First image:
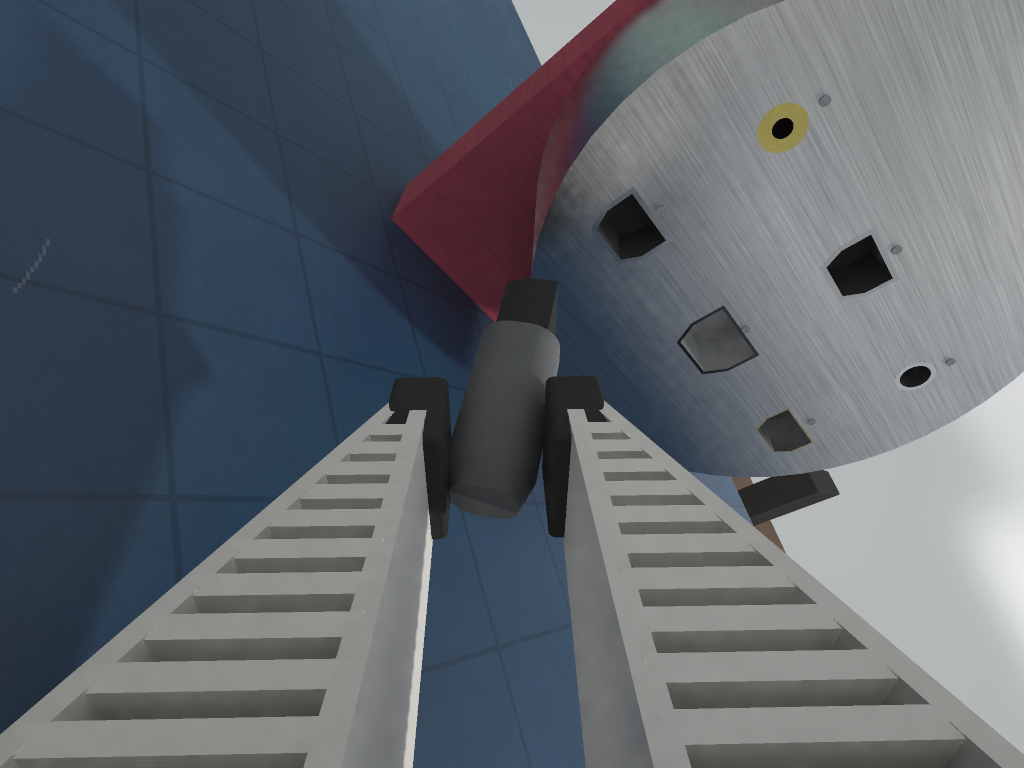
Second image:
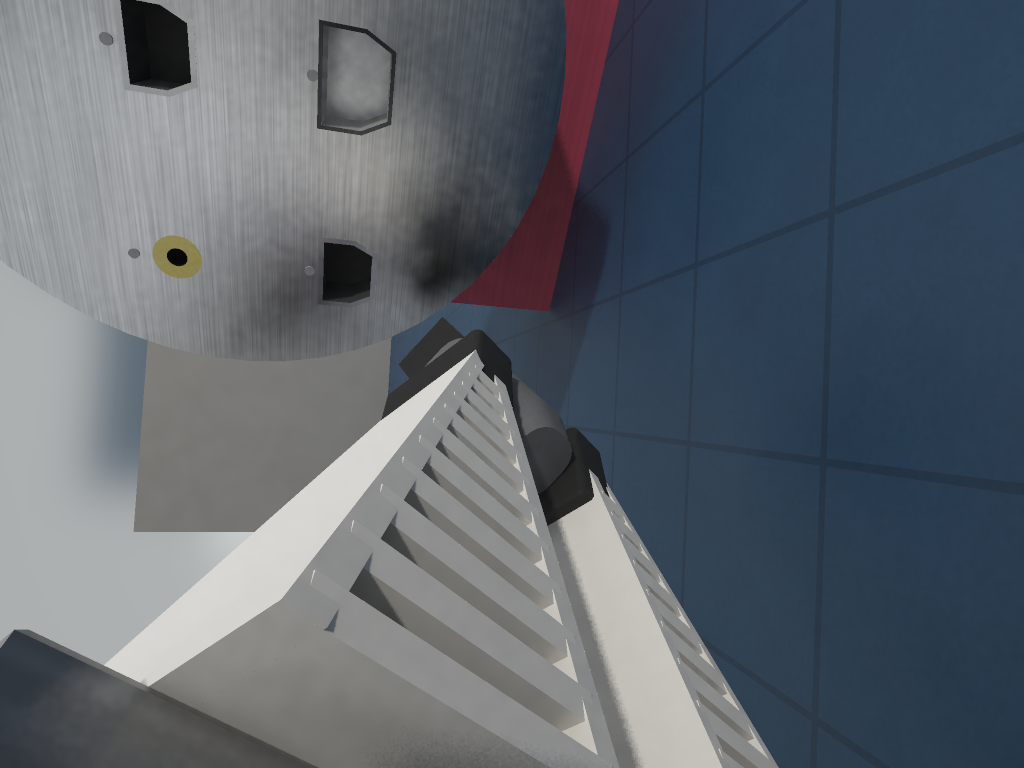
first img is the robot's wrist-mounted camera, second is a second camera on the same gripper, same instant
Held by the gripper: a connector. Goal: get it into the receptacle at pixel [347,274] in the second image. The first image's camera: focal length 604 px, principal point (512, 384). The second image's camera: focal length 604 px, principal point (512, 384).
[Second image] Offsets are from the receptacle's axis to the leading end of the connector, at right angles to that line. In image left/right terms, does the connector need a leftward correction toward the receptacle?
Yes
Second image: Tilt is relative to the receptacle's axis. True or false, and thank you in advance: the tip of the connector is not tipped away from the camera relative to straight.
False
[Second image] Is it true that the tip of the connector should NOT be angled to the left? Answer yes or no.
yes
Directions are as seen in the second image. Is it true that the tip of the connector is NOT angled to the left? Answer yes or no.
no
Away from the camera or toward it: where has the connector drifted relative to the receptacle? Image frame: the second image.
Away from it
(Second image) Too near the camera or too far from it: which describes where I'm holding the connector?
Too far from it.
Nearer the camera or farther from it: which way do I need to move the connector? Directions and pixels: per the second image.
Nearer the camera.
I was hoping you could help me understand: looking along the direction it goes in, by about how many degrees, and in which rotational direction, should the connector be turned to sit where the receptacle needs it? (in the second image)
40° counterclockwise
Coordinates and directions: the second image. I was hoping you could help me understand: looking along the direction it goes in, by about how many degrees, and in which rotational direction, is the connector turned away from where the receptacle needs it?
40° clockwise
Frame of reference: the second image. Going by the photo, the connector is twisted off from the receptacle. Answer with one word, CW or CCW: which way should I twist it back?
CCW
